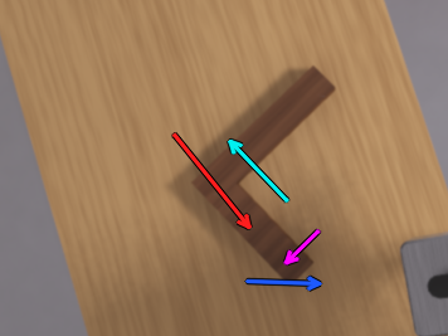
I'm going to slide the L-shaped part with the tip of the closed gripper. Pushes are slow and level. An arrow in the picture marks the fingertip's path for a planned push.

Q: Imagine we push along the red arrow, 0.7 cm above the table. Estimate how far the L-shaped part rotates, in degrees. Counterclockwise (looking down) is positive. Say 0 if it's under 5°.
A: 37
